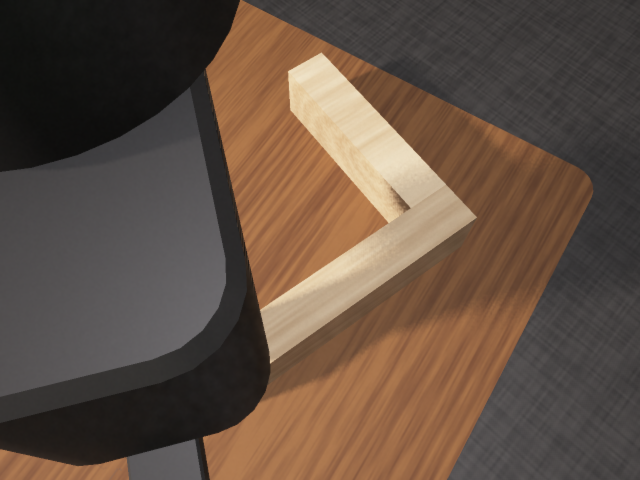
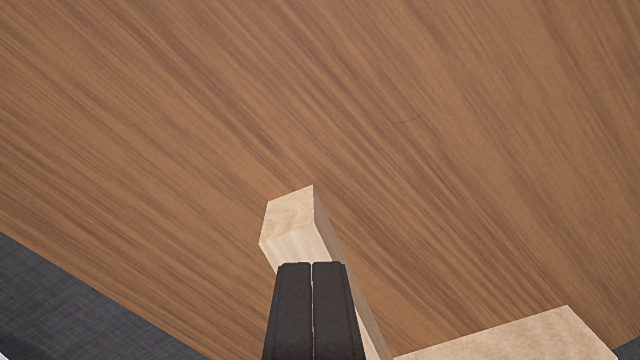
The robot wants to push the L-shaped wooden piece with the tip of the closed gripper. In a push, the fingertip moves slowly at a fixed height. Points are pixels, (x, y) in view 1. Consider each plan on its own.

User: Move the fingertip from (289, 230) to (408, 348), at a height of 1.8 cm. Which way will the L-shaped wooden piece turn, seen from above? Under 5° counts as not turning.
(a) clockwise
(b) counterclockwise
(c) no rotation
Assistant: b

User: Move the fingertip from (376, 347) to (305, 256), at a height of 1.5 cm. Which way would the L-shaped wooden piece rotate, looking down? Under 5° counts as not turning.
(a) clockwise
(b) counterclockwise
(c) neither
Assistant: a

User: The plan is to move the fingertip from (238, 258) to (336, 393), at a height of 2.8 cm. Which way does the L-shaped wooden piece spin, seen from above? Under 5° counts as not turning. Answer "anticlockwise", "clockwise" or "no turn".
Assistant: anticlockwise
